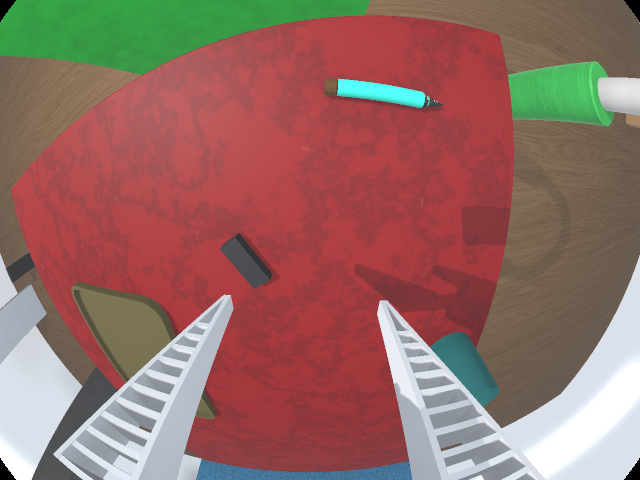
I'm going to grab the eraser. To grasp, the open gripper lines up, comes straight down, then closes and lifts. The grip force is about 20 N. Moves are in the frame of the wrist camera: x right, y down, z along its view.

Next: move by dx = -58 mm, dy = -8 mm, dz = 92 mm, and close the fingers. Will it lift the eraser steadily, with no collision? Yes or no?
No

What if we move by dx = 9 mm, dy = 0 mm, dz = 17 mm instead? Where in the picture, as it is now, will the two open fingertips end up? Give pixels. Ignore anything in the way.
[257, 295] and [386, 298]

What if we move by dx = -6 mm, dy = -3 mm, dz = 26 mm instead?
[238, 285] and [358, 290]

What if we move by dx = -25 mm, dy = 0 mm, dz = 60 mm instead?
[229, 280] and [324, 285]

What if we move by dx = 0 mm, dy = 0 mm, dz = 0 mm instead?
[232, 302] and [379, 307]
